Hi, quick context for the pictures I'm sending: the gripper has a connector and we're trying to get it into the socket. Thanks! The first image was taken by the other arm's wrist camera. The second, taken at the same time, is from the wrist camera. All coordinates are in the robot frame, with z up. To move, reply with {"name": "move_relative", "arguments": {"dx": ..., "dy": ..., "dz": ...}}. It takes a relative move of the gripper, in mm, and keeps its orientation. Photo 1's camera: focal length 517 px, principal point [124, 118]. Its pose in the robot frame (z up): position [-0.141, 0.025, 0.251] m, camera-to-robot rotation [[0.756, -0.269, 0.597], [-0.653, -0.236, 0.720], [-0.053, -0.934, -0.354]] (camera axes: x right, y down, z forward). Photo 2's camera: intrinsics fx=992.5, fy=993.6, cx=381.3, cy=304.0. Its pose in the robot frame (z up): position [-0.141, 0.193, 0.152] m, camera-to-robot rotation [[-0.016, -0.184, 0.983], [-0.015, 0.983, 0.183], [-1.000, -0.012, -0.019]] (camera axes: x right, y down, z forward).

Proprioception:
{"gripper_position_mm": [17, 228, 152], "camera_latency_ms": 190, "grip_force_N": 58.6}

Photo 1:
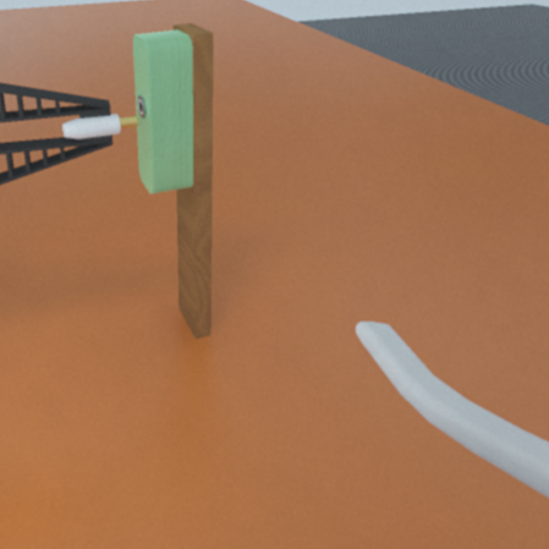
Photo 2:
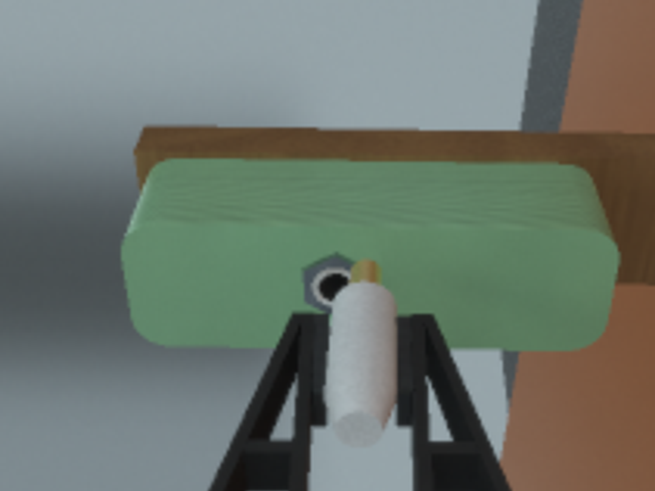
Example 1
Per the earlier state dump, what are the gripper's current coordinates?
[17, 228, 152]
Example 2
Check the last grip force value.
58.6 N
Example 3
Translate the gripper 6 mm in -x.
{"name": "move_relative", "arguments": {"dx": -6, "dy": 0, "dz": 0}}
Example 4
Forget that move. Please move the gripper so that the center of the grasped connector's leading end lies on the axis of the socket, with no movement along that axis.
{"name": "move_relative", "arguments": {"dx": 3, "dy": 6, "dz": 5}}
